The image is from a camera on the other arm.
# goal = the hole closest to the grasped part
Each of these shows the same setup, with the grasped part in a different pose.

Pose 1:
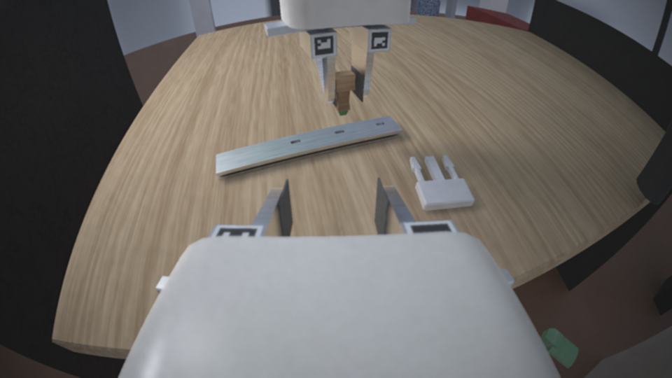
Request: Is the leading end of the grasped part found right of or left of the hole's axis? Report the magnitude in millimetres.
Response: Right, 3.0 mm
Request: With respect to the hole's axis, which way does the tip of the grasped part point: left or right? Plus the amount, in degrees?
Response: 0°
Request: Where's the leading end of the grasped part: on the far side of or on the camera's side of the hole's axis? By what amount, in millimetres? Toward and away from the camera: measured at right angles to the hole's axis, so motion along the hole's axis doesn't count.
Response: Camera's side, 8.3 mm

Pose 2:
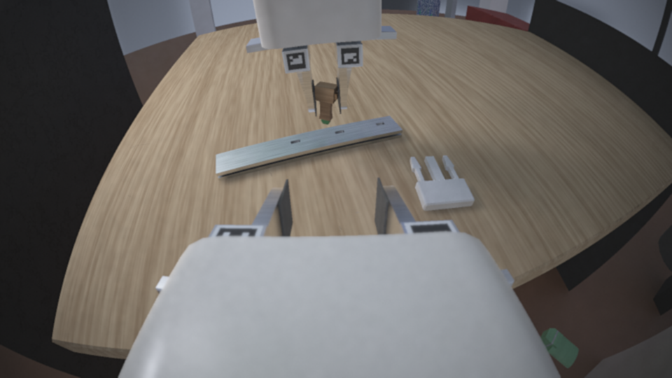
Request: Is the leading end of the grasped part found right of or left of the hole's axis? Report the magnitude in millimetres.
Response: Left, 11.7 mm
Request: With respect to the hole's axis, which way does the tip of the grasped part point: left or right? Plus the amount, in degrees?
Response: Left, 3°
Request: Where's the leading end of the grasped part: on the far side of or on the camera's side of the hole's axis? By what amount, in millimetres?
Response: Camera's side, 2.8 mm
